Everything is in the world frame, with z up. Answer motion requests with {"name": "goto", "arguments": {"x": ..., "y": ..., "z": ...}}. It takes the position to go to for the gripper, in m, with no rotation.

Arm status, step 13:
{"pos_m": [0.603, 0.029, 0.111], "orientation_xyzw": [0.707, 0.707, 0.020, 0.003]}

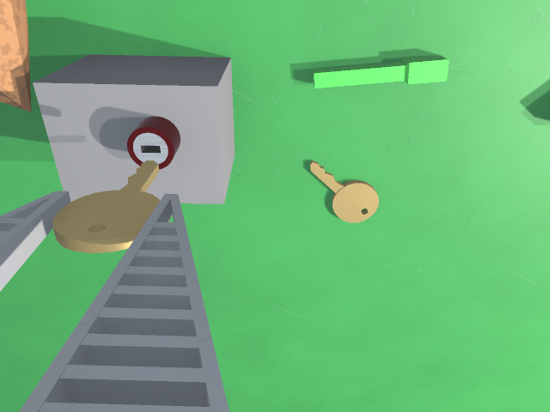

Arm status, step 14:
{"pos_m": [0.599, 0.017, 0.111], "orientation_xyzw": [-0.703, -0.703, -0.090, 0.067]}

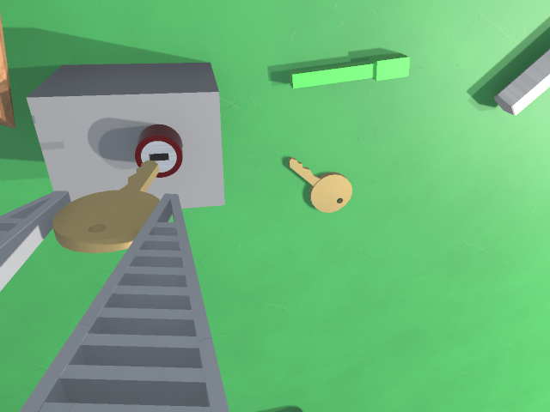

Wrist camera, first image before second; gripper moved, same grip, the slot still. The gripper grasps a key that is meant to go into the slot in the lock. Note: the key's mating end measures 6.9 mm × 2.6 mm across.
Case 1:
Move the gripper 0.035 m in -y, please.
{"name": "goto", "arguments": {"x": 0.599, "y": -0.018, "z": 0.111}}
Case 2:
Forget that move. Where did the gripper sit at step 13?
[0.603, 0.029, 0.111]
